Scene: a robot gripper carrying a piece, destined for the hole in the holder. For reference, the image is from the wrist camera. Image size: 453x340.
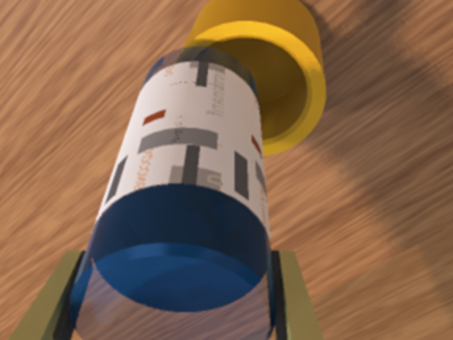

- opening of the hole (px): (247, 94)
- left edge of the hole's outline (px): (189, 80)
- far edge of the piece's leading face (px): (191, 140)
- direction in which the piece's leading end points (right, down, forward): [0.00, -0.49, 0.87]
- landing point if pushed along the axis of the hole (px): (202, 89)
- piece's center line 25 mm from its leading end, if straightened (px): (190, 126)
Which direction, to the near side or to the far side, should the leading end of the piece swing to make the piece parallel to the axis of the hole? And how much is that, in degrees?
1.2° to the near side
